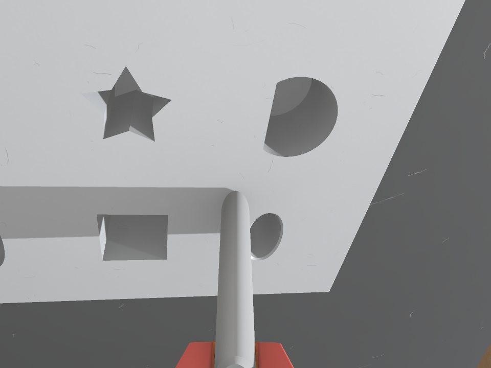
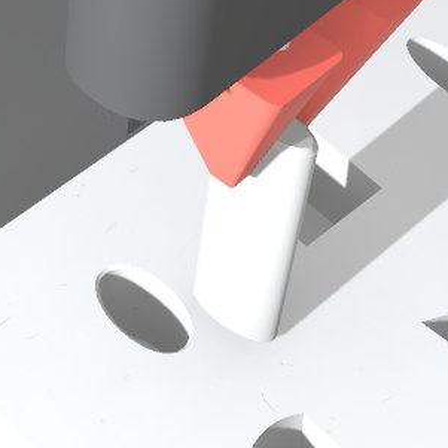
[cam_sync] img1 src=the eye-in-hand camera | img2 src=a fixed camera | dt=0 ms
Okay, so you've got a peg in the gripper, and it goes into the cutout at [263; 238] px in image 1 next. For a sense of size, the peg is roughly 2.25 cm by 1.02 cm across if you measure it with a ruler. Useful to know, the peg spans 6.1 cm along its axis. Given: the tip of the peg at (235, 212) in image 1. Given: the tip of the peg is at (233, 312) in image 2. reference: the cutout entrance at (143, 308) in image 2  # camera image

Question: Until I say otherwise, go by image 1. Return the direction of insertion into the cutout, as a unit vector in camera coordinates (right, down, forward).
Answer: [-0.14, -0.63, 0.77]
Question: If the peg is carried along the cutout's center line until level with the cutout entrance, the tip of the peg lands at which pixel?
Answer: (235, 211)
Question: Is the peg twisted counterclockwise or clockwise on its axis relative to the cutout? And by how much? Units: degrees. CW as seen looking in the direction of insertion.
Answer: Counterclockwise, 7°
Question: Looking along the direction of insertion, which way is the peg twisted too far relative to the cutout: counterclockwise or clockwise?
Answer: counterclockwise
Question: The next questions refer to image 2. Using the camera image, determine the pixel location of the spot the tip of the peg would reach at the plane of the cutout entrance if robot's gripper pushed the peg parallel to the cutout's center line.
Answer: (233, 314)
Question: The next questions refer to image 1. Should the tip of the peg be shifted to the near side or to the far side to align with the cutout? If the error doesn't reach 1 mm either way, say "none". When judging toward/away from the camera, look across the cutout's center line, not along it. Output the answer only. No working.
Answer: Far side
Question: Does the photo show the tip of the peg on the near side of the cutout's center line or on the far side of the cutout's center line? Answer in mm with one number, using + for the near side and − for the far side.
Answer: 17.7
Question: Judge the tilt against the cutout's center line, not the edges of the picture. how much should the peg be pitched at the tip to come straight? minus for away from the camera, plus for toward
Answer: +2°
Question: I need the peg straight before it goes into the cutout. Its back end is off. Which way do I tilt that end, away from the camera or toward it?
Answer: Away from the camera.
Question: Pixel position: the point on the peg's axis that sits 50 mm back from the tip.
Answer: (235, 341)
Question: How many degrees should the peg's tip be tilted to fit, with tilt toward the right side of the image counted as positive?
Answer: -7°
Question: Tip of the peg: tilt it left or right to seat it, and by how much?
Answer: Left by 7°
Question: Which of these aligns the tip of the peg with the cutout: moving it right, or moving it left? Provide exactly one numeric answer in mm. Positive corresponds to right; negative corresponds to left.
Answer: 8.5
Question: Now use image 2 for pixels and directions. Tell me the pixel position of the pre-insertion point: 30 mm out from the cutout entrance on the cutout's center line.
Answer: (140, 228)
